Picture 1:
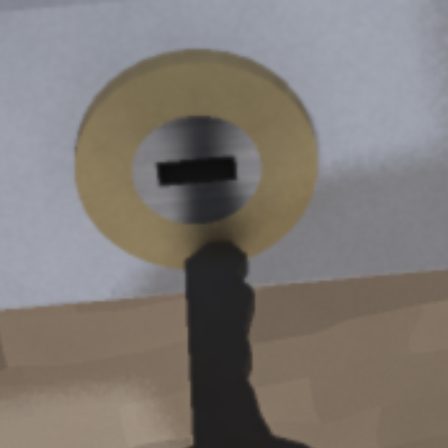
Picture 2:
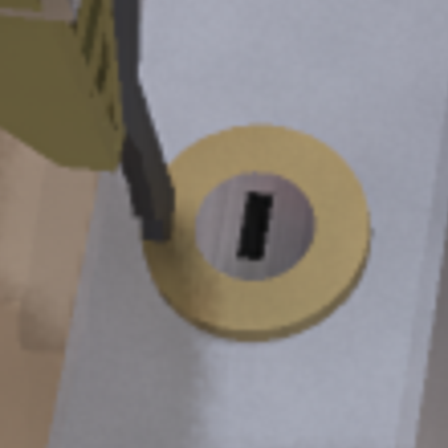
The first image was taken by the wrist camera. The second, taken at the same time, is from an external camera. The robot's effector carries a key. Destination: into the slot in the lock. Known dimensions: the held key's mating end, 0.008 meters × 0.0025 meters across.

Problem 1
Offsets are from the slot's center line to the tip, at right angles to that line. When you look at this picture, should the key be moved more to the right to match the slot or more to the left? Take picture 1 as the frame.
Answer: left
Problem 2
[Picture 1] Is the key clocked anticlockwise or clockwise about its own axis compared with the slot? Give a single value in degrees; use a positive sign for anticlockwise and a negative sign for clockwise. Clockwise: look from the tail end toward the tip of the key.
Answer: 0
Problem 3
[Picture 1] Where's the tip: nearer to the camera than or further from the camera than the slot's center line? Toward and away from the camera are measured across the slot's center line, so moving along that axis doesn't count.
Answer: Further
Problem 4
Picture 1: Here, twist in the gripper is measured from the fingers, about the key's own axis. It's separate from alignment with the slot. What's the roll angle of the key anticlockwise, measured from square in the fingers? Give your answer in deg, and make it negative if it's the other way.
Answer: 0
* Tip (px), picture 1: (219, 250)
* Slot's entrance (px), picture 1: (196, 170)
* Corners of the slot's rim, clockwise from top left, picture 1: (155, 162), (235, 155), (237, 179), (158, 186)
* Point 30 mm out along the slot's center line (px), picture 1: (209, 354)
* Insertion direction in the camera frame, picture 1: [-0.06, -0.48, 0.87]
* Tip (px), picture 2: (161, 229)
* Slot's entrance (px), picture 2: (255, 226)
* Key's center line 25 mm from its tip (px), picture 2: (126, 126)
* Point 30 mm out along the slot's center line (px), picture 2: (221, 100)
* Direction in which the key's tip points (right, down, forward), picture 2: [0.00, 0.33, 0.94]
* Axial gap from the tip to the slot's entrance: 0 mm
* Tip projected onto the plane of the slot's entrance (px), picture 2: (161, 230)
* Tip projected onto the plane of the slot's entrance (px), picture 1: (219, 249)
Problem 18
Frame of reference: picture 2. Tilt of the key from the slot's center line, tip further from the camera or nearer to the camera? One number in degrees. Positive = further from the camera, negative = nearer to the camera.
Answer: 0
